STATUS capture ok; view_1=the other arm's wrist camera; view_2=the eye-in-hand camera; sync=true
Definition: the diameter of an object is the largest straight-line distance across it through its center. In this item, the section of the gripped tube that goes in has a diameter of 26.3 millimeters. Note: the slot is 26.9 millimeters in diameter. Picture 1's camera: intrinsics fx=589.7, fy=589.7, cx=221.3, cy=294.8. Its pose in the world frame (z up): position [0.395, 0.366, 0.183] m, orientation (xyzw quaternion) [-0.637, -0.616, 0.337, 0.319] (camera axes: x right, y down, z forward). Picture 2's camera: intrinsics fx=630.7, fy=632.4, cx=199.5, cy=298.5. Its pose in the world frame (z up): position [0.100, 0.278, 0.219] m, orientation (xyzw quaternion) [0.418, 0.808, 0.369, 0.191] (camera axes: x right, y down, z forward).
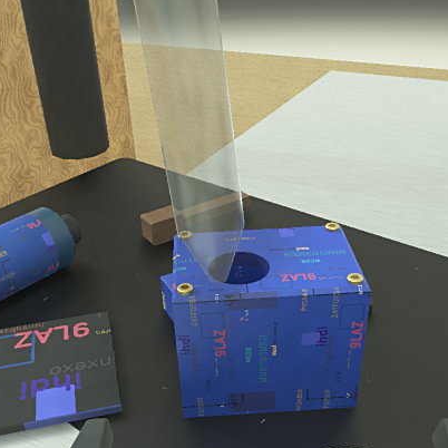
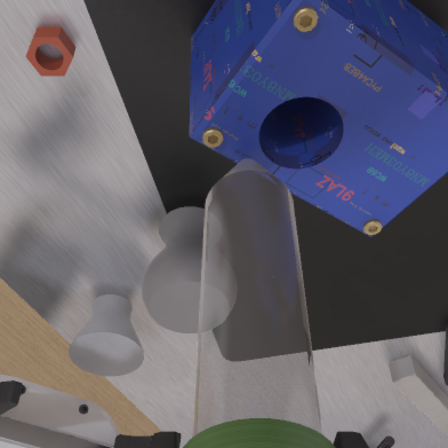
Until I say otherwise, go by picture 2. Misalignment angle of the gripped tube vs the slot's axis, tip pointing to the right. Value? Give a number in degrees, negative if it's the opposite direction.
1

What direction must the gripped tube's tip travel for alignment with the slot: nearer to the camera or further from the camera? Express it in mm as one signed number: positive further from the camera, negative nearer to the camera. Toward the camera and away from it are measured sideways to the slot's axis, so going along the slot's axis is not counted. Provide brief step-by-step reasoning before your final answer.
Picture 2: tip at (247, 167), slot at (301, 134)
Picture 1: tip at (219, 279), slot at (238, 267)
Let g be the gap along the axis, d the offset away from picture 2's camera, and s the offset to the right in picture 2
s ≈ -18.2 mm
In picture 2 it looks 6.4 mm out along the axis: 0.58 g + 0.81 d + 0.06 s = 6.4
In picture 1 it looks -4.7 mm out along the axis: 0.85 g - 0.36 d + 0.39 s = -4.7
Solving: g = 5.2 mm, d = 5.5 mm
=> -5.5

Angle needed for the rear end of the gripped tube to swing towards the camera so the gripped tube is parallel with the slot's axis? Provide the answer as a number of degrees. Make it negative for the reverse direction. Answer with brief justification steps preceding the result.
Tip at (247, 167)
50 mm back along its center line: (251, 265)
If it were straight, that would be at (256, 281)
The difference has a component of 15.4 px nearer to the camera
At about 2.55 px/mm, that's 15.4 / 2.55 = 6.0 mm
Its rear end leans asin(6.0 / 50) = 7° that way, so its tip points further from the camera
=> -7
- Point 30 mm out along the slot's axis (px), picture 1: (237, 204)
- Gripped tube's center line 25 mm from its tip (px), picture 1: (210, 223)
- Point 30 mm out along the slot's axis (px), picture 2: (311, 195)
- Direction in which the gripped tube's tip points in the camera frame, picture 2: [0.04, -0.67, 0.74]
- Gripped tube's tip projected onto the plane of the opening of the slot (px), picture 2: (246, 157)
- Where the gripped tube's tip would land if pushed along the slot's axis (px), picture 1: (219, 290)
